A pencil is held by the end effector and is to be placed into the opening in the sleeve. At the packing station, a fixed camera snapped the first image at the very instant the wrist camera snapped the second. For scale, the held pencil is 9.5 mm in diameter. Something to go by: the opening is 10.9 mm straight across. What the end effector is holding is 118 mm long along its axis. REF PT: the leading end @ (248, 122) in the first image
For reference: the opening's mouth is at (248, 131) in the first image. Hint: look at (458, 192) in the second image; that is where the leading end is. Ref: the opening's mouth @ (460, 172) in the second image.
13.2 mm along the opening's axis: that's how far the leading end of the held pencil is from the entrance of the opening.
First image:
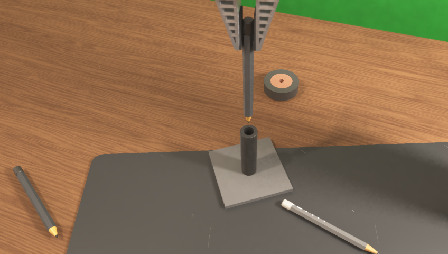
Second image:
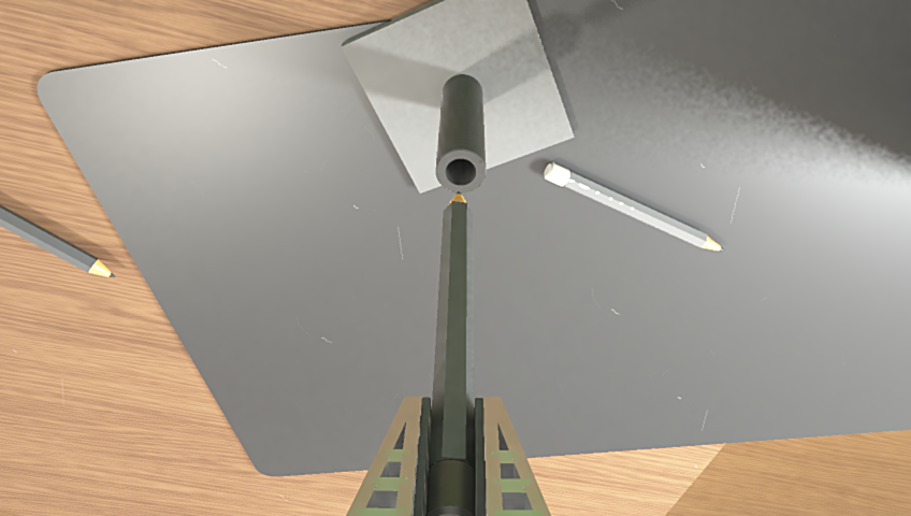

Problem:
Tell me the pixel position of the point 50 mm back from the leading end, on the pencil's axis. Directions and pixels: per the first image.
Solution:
(248, 85)

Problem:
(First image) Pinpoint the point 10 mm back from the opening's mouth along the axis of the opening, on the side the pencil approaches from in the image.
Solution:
(248, 124)

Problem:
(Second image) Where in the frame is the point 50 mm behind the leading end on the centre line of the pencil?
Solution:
(456, 289)

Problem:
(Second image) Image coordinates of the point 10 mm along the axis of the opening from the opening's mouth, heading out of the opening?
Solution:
(460, 187)

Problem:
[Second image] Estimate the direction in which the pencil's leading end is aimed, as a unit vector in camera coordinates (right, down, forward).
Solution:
[0.02, -0.61, 0.79]

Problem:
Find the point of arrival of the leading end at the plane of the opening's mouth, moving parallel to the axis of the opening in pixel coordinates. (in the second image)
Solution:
(459, 172)

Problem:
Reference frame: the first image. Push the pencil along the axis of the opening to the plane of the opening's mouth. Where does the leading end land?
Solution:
(248, 131)

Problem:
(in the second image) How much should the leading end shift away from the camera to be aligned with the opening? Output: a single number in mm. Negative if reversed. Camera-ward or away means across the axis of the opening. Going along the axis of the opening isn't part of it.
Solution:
-0.2
